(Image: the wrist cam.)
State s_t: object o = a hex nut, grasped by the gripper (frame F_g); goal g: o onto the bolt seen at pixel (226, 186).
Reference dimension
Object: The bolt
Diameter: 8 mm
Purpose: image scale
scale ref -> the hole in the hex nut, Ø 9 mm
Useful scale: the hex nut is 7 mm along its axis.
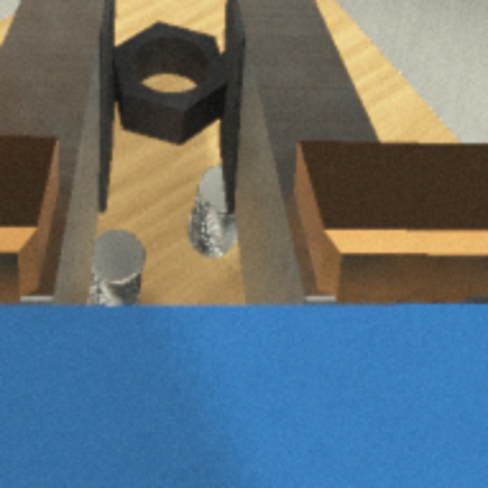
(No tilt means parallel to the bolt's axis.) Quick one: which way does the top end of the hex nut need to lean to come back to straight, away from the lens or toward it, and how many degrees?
Toward the lens, 11°
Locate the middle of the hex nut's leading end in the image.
(168, 101)
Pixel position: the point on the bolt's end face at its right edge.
(252, 192)
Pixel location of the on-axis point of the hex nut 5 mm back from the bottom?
(169, 74)
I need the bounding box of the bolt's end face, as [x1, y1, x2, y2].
[199, 162, 252, 211]
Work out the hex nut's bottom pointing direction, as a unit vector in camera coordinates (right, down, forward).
[-0.11, 0.70, 0.71]
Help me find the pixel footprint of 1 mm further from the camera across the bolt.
6.4
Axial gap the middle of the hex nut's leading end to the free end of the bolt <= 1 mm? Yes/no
no
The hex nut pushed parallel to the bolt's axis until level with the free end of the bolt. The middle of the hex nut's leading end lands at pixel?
(156, 176)
